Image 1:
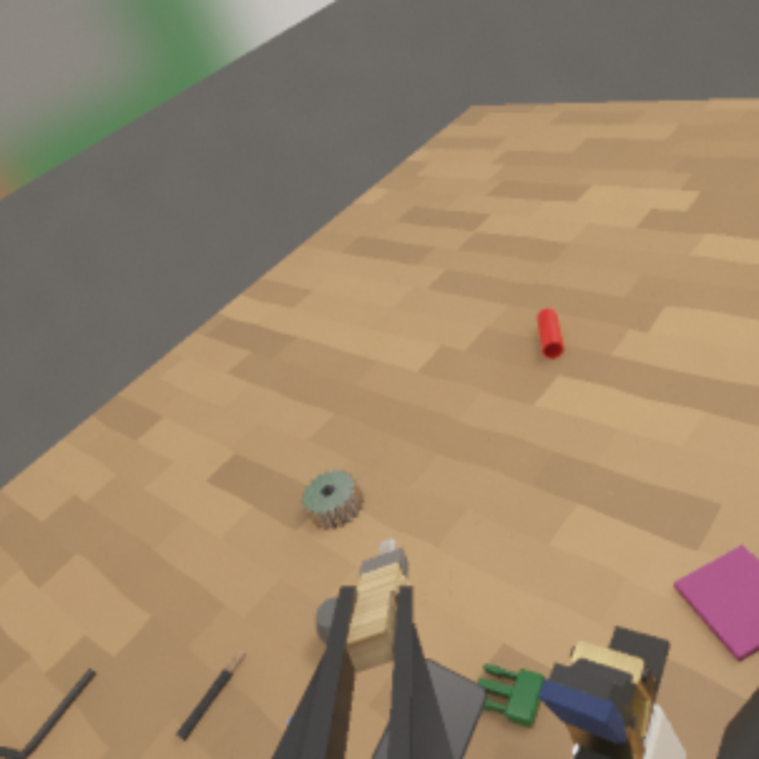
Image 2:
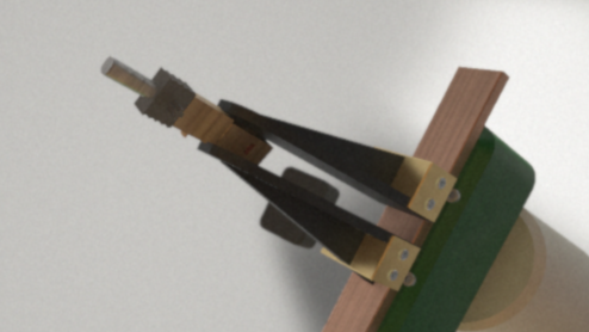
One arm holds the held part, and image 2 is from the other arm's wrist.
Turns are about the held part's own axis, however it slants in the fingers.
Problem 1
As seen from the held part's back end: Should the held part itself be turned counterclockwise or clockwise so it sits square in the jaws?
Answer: Clockwise
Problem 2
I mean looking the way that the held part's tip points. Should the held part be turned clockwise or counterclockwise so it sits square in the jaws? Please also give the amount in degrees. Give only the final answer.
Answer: Clockwise, 20°
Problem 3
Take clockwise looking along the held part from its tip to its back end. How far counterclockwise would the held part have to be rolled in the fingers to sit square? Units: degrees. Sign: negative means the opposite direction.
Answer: 20
